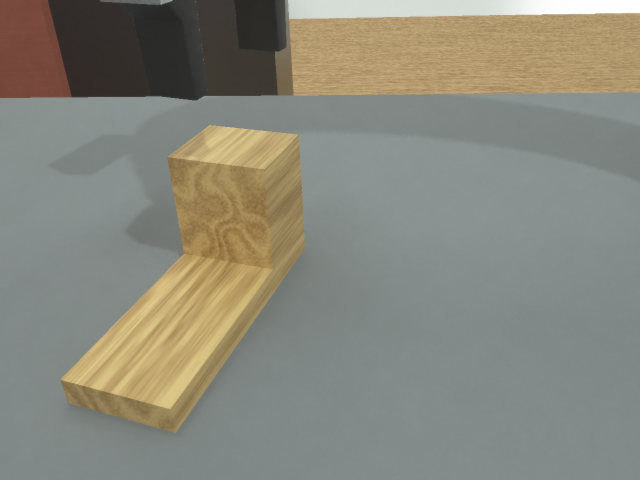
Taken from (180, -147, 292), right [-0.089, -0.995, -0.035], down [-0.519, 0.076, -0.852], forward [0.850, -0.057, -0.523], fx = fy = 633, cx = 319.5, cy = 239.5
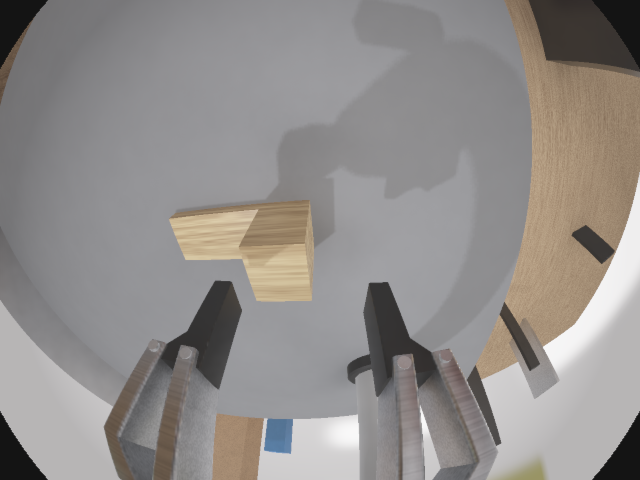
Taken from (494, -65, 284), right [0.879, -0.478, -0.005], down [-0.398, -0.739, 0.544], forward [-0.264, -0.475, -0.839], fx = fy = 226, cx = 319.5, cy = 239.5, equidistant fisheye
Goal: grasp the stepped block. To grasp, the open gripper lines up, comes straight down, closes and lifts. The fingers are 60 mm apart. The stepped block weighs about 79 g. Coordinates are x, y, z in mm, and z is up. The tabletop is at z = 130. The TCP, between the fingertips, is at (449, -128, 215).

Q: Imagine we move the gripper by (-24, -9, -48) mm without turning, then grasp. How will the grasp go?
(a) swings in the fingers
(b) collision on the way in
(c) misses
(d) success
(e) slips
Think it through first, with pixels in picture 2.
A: Open fingertips: (239, 265) and (325, 266)
Their height above the table: 38 mm
Way in: clear.
The fingers overlap it by 20 mm from their tips.
Width at the pads: 36 mm
Once gripped, the pads press on it head-on.
Weight: about 79 g
Center of mass: (261, 243), 20 mm horizontally from the middle of where it's gripped
The pads can hold that.
Answer: d
